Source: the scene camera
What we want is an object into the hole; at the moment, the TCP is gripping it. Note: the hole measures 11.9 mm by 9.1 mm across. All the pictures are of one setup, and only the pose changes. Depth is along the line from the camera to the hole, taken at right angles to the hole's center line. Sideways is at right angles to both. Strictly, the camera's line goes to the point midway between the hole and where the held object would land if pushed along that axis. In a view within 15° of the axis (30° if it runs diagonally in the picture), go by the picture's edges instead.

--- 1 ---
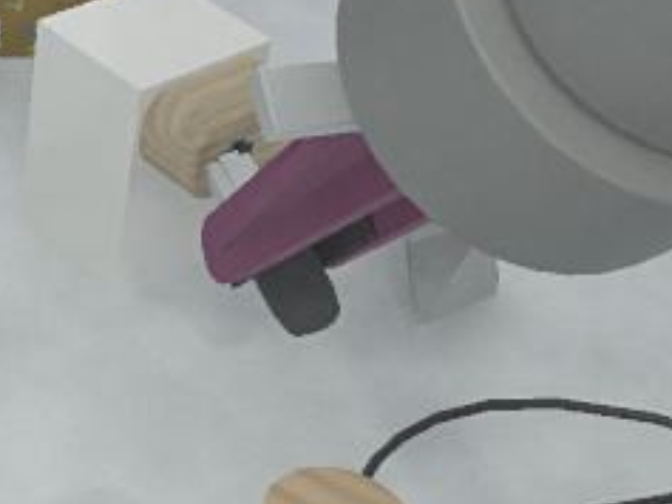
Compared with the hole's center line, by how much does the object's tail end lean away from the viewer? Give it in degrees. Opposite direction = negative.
-8
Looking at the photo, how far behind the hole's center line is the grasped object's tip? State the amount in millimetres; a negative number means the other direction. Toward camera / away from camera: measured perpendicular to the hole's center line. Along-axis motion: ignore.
-4
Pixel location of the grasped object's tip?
[227, 166]

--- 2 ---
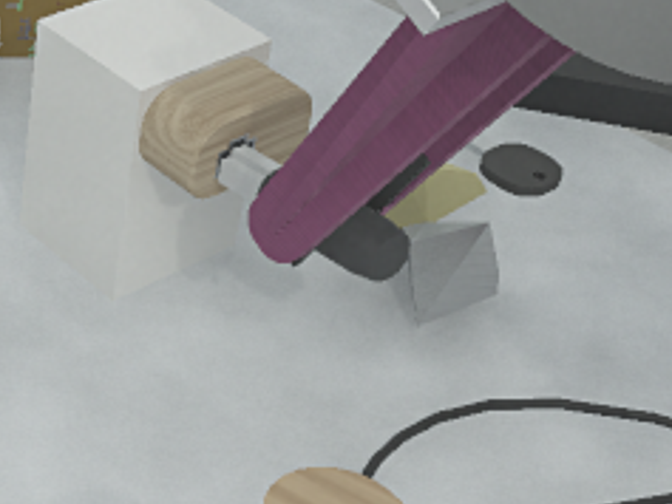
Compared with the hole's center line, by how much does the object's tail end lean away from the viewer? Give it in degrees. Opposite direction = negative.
-3
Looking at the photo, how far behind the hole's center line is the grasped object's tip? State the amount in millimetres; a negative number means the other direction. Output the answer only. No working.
0
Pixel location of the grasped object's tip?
[235, 165]

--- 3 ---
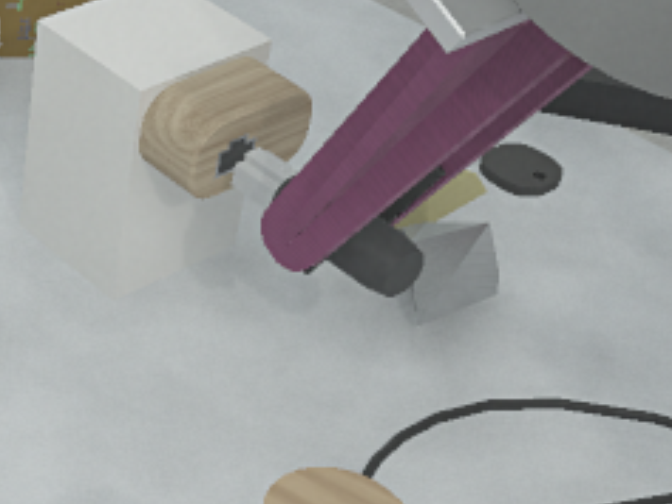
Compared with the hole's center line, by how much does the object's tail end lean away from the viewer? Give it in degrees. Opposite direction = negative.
0
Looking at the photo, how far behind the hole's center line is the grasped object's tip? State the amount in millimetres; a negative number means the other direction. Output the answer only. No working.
0
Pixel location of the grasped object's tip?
[248, 167]

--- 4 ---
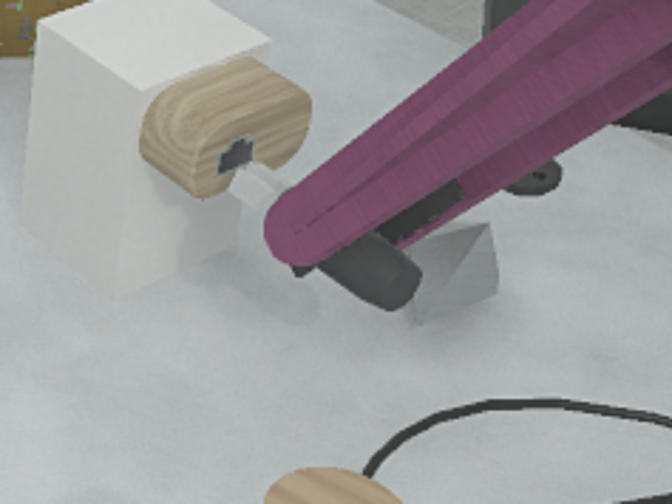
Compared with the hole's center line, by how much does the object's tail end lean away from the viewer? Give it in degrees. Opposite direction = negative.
0
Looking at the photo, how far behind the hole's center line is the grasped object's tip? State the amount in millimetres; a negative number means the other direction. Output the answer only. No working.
-2
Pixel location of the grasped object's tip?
[245, 180]

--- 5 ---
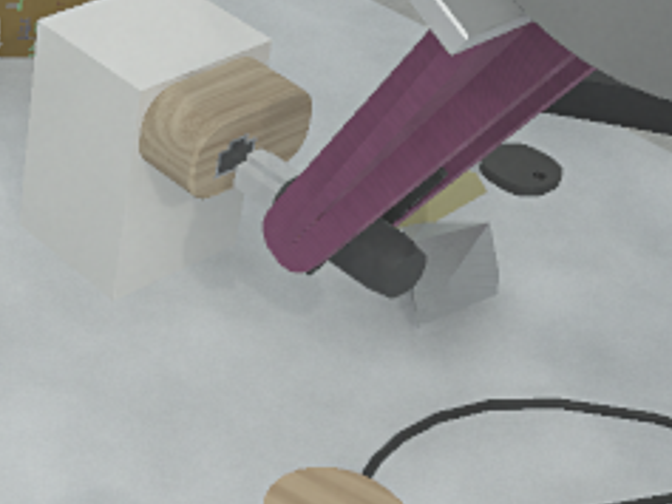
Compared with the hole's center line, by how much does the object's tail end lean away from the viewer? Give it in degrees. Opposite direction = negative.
0
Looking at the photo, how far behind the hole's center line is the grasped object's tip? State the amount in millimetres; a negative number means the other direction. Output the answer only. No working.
0
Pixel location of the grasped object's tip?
[250, 168]

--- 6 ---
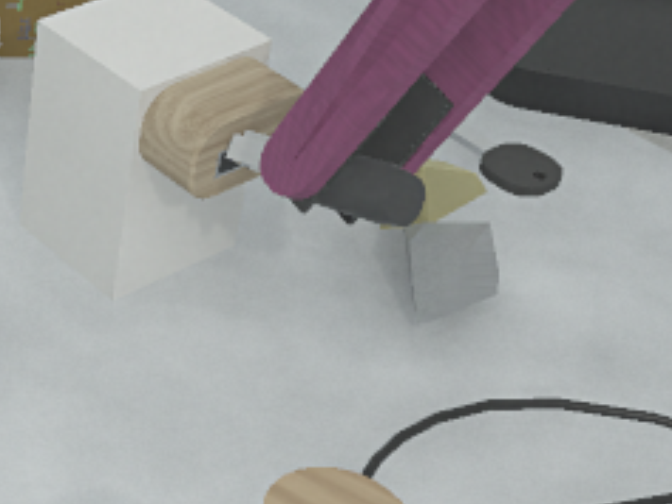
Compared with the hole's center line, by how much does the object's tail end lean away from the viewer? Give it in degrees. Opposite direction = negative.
-11
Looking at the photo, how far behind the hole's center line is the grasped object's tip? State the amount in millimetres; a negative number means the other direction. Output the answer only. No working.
-3
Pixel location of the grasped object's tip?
[243, 152]
